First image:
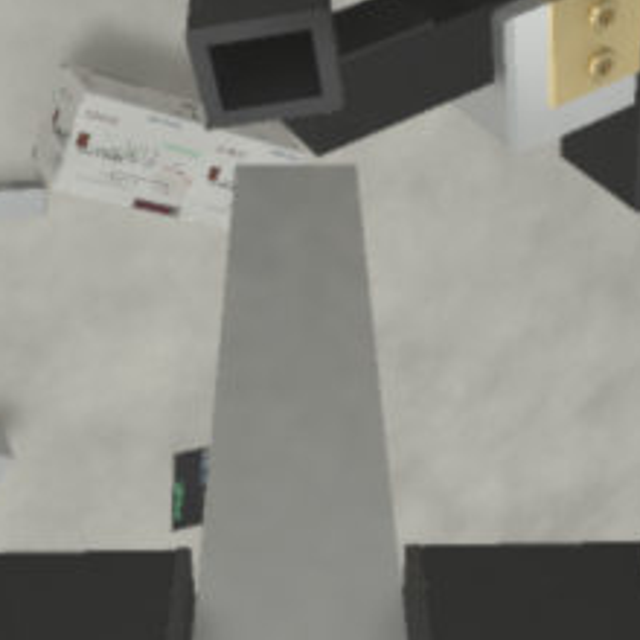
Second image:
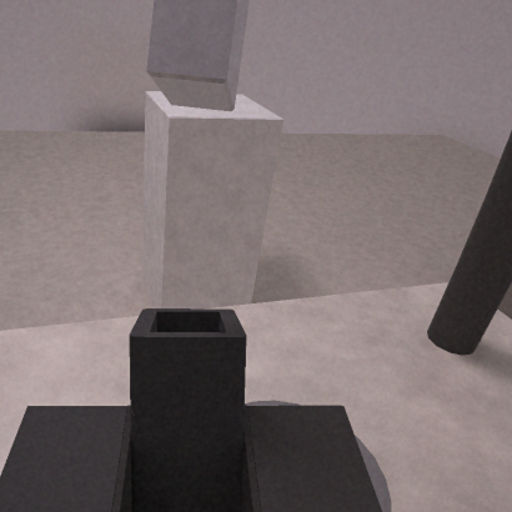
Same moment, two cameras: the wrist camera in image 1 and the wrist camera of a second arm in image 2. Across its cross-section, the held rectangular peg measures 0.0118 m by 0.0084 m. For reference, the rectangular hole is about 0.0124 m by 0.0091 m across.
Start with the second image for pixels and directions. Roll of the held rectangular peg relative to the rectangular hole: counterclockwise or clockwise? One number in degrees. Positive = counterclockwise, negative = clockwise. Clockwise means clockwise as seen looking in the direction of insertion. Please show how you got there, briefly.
Across its tip, its midline runs from (158, 91) to (230, 99)
Matched to the rectangular hole, that would run from (158, 90) to (230, 101)
So it's rolled about 9° clockwise
=> -9
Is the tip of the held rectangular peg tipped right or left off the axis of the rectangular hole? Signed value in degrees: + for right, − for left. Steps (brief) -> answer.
Tip at (194, 95)
10 mm back along its center line: (206, 1)
If it were straight, that would be at (195, 0)
The difference has a component of 10.7 px right
At about 8.96 px/mm, that's 10.7 / 8.96 = 1.2 mm
Its back end leans asin(1.2 / 10) = 7° that way, so its tip points left
=> -7
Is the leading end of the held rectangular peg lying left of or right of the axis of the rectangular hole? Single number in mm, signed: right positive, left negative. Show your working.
Tip at (194, 95), rectangular hole at (188, 320)
Gap along the axis ≈ 27.2 mm
Pushed straight in, it lands at (192, 326)
Its miss has a component of 4.1 px right
Scale that way ≈ 7.78 px/mm
Offset = 4.1 / 7.78 = 0.5 mm
=> 0.5
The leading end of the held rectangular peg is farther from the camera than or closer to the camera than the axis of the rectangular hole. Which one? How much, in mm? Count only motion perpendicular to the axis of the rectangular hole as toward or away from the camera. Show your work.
The second image: tip at (194, 95), rectangular hole at (188, 320)
The first image: tip at (296, 200), rectangular hole at (266, 71)
Let g be the gap along the axis, d the offset away from the second image's camera, and s the offset to the right in the second image
s ≈ 0.5 mm
In the second image it looks 25.9 mm out along the axis: 0.98 g + 0.22 d = 25.9
In the first image it looks 2.8 mm across the axis (right is positive): -0.99 d - 0.17 s = 2.8
Solving: g = 27.1 mm, d = -2.9 mm
=> Closer, 2.9 mm
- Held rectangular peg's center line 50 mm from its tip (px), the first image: (299, 600)
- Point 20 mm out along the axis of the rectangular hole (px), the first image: (267, 167)
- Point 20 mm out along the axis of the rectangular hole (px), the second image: (189, 163)
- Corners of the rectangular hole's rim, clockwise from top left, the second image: (156, 311), (219, 311), (226, 332), (149, 332)
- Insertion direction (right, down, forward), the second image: [-0.01, 0.99, 0.17]
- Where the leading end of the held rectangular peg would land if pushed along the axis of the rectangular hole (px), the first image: (289, 63)
